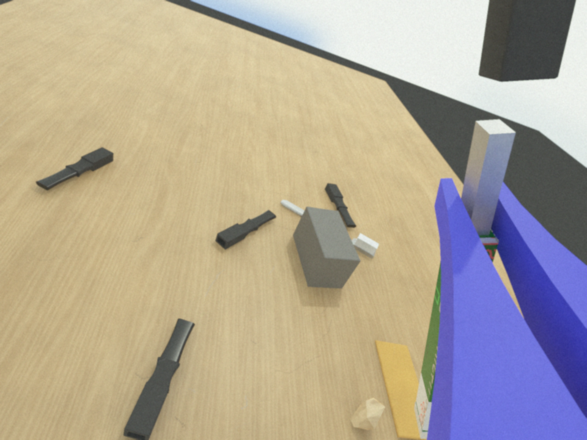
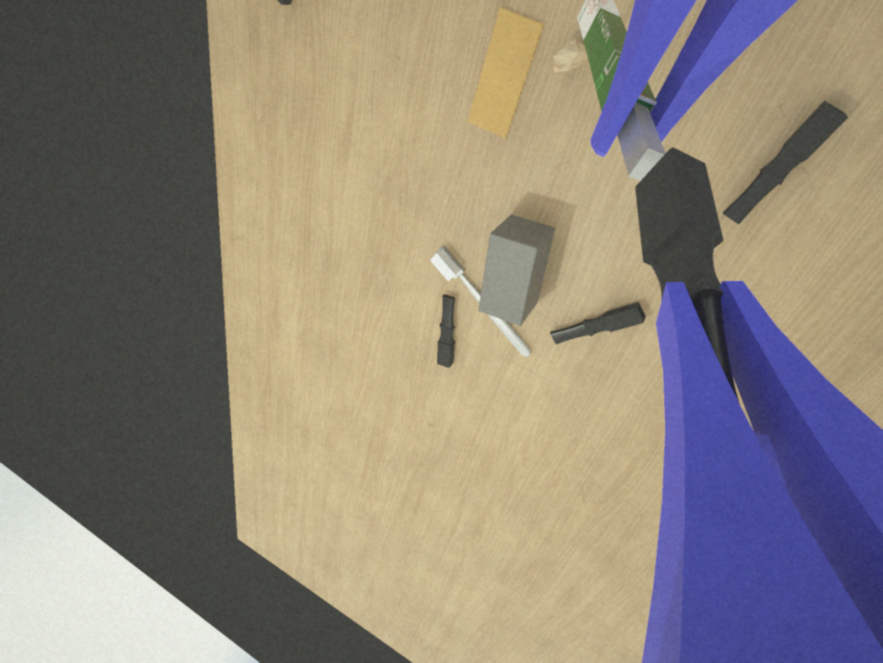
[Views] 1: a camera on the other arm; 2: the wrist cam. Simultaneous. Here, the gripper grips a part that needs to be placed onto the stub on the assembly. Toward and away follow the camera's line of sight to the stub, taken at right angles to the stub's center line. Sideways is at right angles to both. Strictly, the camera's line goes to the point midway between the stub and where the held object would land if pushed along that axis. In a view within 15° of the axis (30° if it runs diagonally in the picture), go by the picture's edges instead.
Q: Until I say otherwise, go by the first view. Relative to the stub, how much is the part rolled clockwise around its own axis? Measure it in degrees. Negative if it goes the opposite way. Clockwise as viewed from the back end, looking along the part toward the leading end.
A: 3.5
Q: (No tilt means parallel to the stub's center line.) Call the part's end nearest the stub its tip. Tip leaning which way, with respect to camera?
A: Toward the camera.
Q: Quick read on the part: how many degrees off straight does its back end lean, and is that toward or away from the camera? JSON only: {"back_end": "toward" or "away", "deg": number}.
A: {"back_end": "away", "deg": 7.0}
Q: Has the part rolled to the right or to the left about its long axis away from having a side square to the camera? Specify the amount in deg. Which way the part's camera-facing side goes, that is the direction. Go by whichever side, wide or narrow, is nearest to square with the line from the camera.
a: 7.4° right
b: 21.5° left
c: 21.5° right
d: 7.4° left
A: c
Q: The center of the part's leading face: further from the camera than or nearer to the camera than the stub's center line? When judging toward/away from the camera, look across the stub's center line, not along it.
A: Nearer
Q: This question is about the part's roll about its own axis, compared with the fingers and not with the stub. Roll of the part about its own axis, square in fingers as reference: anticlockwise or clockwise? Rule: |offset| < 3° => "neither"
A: Clockwise
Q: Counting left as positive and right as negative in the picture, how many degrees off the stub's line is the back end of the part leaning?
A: 2.6°
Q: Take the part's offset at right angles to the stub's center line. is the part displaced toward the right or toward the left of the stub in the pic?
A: toward the right
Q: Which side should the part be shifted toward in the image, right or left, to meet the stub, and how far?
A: Left, 1 mm
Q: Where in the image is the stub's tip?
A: [494, 126]
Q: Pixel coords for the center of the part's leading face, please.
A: [514, 77]
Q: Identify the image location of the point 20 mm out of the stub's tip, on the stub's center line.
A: [518, 21]
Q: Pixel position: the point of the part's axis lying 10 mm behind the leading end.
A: [525, 16]
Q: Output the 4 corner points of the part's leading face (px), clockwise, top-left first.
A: [477, 75], [527, 72], [559, 78], [499, 82]
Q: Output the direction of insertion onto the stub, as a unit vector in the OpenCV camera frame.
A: [0.09, 0.83, 0.55]
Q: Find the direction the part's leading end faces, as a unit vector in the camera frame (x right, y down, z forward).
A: [0.07, 0.89, 0.44]
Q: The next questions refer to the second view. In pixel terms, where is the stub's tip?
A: [647, 166]
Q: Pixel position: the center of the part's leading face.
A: [669, 175]
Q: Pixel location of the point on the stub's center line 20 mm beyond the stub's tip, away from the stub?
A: [662, 212]
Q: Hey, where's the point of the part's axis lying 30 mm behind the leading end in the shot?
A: [685, 272]
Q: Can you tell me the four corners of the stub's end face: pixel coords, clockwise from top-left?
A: [648, 148], [666, 155], [646, 183], [628, 176]
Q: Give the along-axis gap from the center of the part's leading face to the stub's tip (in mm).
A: 11 mm
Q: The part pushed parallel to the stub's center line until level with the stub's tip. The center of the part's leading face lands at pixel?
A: [659, 151]
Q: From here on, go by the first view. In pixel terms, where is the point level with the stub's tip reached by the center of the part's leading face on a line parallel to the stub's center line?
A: [501, 134]
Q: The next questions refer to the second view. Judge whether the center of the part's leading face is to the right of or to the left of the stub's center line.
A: Right
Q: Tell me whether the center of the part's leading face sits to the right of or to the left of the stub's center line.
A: Right
